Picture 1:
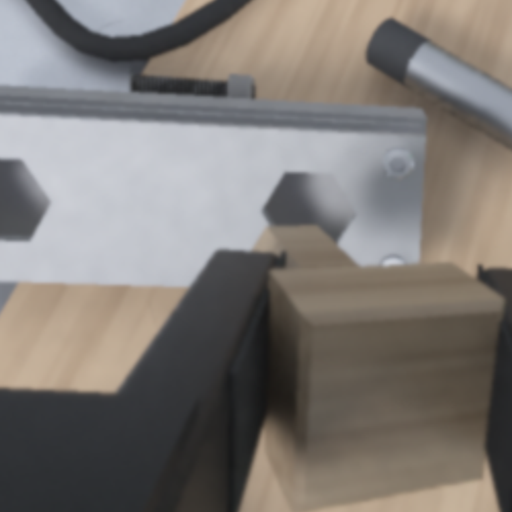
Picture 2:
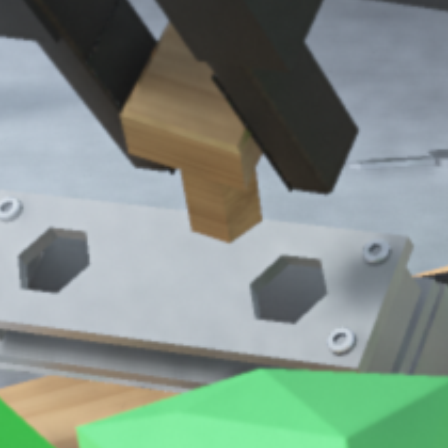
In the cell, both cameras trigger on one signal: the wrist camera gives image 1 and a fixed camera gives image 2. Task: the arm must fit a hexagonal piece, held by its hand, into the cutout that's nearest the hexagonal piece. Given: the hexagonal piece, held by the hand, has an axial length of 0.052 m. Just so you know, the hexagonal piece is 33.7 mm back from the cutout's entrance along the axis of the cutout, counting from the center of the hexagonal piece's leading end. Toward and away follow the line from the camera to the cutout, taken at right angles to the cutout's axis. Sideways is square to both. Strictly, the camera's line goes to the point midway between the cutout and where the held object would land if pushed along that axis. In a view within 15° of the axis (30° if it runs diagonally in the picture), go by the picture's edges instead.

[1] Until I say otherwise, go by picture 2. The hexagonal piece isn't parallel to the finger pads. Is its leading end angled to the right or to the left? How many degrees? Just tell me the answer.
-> Left, 20 degrees
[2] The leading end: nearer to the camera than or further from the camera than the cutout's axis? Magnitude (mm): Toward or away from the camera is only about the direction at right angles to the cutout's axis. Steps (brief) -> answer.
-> Picture 2: leading end at (224,210), cutout at (288,289)
Picture 1: leading end at (288,266), cutout at (308,212)
Let g be the gap along the axis, d the offset away from picture 2's camera, and s the offset to the right in picture 2
s ≈ -1.2 mm
In picture 2 it looks 21.0 mm out along the axis: 0.64 g + 0.77 d = 21.0
In picture 1 it looks 0.1 mm across the axis (right is positive): -0.94 d + 0.35 s = 0.1
Solving: g = 33.5 mm, d = -0.6 mm
Answer: Nearer, 0.6 mm
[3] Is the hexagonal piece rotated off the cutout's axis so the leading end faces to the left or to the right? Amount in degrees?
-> Left, 12 degrees
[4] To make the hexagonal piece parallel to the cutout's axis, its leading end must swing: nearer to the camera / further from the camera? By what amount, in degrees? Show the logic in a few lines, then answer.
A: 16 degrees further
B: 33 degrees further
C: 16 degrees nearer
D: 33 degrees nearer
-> Leading end at (224,210)
50 mm back along its center line: (205,86)
If it were straight, that would be at (120,67)
The difference has a component of 51.7 px nearer to the camera
At about 3.77 px/mm, that's 51.7 / 3.77 = 13.7 mm
Its back end leans asin(13.7 / 50) = 16° that way, so its leading end points further from the camera
Answer: C
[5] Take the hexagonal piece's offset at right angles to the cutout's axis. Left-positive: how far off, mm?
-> 1.2 mm
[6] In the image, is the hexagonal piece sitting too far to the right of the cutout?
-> No
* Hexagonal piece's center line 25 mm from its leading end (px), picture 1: (332,321)
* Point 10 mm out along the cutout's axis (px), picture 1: (304,224)
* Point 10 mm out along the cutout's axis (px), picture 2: (271,265)
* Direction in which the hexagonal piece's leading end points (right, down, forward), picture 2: [-0.14, 0.45, 0.88]
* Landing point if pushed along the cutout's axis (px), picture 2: (285,293)
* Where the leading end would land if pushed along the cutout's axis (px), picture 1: (307,218)
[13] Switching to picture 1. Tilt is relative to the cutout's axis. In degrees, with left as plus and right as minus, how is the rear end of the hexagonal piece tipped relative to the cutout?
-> -20°
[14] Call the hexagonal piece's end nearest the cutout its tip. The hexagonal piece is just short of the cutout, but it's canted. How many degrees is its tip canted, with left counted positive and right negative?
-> +20°
